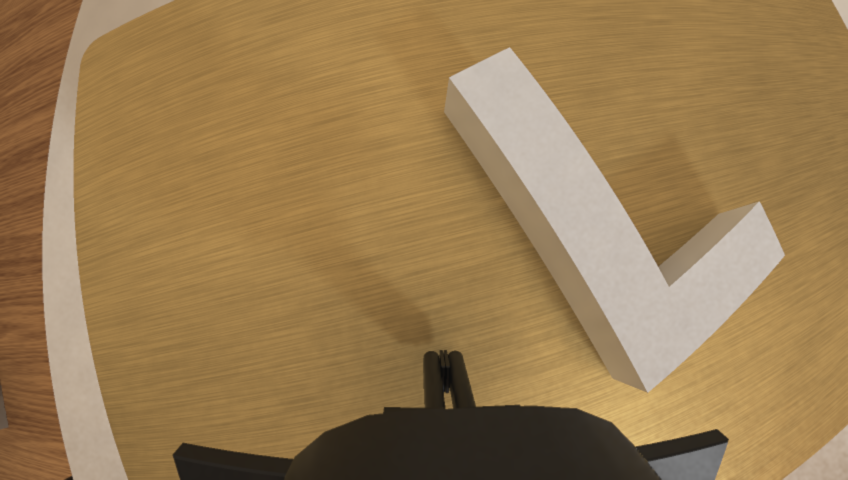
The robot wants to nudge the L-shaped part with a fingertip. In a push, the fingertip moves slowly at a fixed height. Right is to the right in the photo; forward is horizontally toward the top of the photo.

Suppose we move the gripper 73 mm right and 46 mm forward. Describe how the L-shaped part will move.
It slides along with almost no turn.

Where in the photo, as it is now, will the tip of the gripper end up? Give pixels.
(621, 239)

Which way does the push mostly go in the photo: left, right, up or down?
right

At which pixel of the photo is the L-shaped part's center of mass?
(623, 239)

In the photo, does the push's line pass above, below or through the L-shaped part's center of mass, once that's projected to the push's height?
Through it
